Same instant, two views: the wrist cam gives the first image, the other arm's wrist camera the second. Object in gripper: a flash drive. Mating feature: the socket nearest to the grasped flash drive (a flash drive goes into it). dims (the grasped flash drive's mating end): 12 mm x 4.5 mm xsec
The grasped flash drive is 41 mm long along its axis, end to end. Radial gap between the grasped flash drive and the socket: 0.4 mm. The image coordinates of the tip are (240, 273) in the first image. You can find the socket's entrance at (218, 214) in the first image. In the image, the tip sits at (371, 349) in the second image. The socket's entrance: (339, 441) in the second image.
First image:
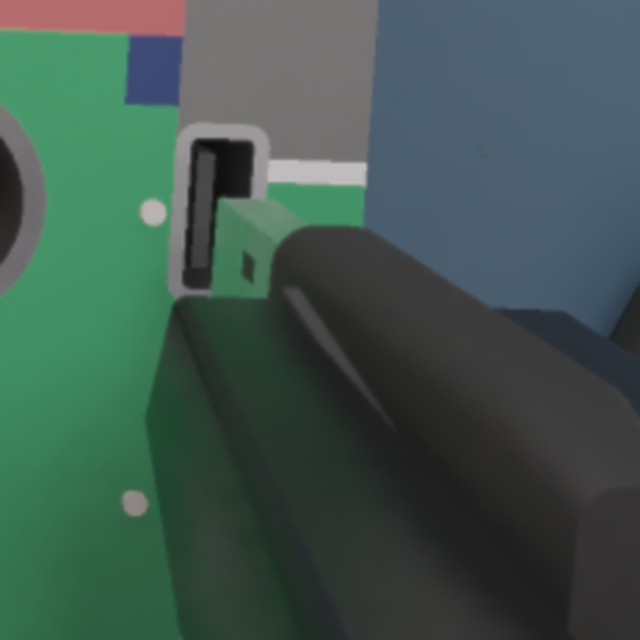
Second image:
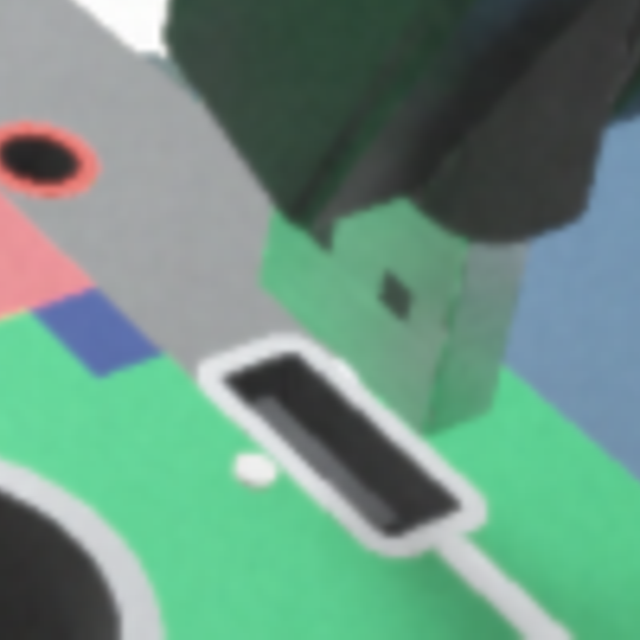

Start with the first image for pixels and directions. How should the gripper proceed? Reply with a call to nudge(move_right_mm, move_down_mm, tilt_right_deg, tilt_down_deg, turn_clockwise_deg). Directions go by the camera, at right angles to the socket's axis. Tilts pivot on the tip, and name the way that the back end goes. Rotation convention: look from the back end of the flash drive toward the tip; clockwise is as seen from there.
nudge(1.6, -2.2, 0, -1, 0)
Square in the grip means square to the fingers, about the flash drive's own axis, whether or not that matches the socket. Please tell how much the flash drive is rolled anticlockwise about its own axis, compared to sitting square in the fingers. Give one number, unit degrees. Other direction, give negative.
0
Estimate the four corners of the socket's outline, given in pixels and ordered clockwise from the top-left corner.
(191, 136), (255, 139), (245, 291), (181, 288)
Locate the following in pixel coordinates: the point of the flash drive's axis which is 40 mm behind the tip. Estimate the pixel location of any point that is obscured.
(615, 586)
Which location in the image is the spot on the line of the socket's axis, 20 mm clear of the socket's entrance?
(349, 310)
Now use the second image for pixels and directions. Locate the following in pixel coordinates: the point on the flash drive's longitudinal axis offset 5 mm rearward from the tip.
(390, 261)
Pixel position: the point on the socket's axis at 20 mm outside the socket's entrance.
(406, 89)
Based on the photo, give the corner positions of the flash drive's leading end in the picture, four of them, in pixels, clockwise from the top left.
(253, 285), (323, 260), (493, 416), (422, 444)
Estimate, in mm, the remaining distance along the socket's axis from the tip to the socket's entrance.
8 mm
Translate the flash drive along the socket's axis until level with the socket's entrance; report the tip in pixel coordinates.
(346, 479)
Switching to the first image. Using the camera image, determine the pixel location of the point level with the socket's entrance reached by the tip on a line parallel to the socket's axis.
(197, 239)
